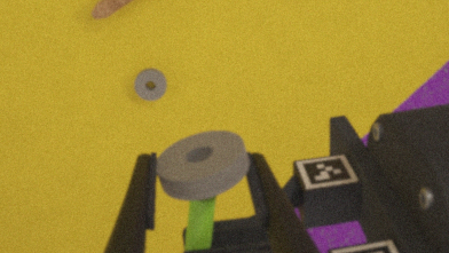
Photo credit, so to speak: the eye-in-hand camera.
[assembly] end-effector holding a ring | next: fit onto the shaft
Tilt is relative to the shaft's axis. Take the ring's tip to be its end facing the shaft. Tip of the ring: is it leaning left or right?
Right.
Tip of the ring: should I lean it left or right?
Left.
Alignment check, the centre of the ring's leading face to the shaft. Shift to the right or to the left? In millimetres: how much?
left, 0.1 mm
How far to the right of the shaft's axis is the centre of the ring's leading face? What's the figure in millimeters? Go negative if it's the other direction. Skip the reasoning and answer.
0.1
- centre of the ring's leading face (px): [205, 174]
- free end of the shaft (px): [203, 194]
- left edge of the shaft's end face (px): [189, 193]
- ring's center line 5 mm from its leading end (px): [199, 156]
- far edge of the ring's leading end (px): [207, 151]
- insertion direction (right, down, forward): [-0.05, 0.95, 0.31]
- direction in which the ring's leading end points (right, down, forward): [0.29, 0.91, 0.29]
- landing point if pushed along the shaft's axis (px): [203, 194]
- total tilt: 20 degrees
